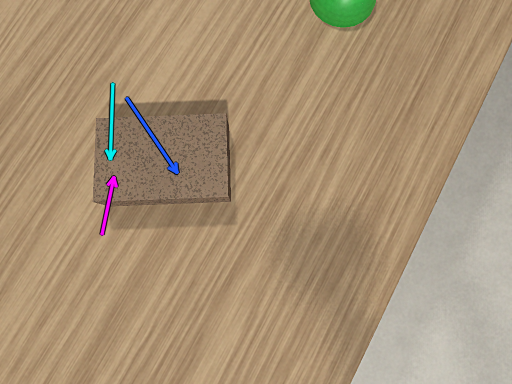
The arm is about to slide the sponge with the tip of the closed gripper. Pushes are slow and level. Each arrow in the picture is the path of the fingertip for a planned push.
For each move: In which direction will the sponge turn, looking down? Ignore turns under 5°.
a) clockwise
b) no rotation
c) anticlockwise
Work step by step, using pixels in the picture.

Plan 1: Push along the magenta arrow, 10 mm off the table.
Center of mass: [165, 161]
Path: [102, 233] to [113, 177]
Looking along the push, its line passes 42 mm left of the center of mass.
Pushing on the left turns it clockwise.
Answer: a
